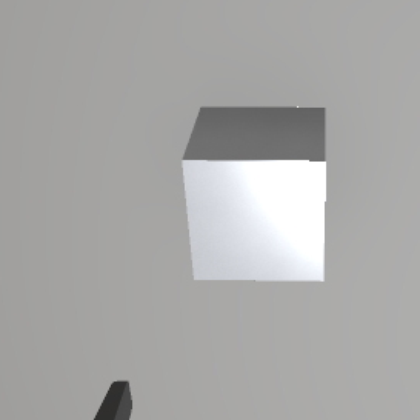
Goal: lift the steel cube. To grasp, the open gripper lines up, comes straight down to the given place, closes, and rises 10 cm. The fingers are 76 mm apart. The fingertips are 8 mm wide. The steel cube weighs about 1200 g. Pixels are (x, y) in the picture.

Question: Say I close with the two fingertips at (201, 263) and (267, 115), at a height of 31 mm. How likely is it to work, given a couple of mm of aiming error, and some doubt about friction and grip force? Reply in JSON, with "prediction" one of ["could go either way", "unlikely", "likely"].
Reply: {"prediction": "could go either way"}
